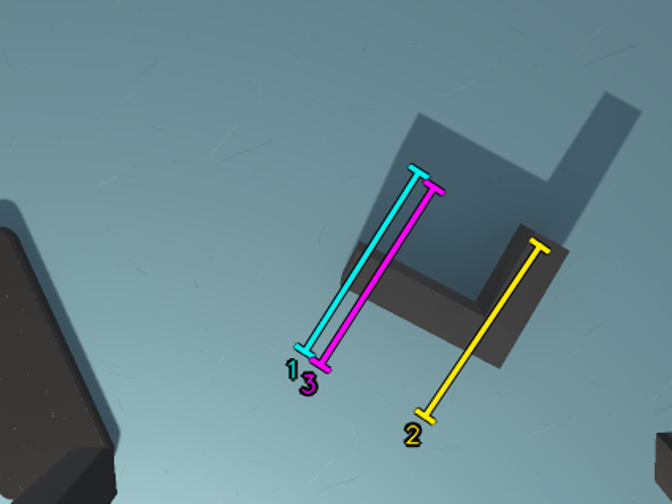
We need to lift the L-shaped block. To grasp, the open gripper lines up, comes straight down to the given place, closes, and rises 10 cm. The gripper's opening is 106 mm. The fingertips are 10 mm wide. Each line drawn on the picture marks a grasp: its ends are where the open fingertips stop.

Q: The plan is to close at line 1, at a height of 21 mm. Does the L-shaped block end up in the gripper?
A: Yes
